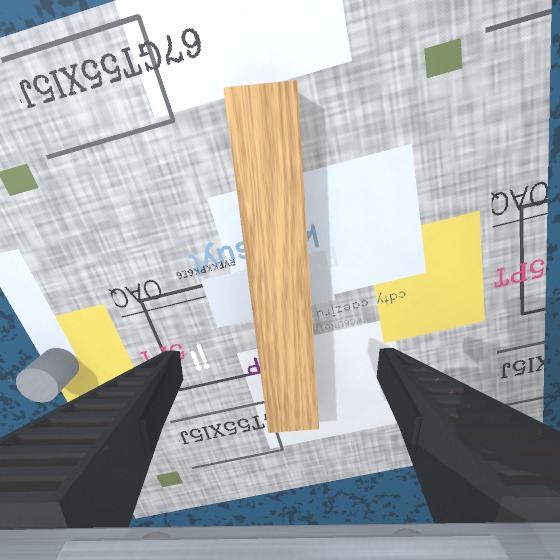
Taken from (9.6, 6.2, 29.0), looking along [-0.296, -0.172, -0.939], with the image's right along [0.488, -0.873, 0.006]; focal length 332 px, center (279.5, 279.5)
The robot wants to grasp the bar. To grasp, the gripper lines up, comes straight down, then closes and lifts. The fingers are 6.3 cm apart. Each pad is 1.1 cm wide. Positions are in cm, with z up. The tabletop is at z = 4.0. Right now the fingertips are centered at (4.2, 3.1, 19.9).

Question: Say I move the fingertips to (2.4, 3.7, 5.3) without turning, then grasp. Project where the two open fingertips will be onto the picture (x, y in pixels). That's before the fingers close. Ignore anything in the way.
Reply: (217, 264) and (302, 264)

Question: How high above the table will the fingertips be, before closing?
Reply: 1.3 cm

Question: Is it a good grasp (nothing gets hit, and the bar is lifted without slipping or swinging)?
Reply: No.

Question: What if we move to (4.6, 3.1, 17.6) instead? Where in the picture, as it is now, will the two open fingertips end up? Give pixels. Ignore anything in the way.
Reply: (202, 321) and (366, 319)

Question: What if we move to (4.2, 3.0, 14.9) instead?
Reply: (213, 303) and (349, 301)
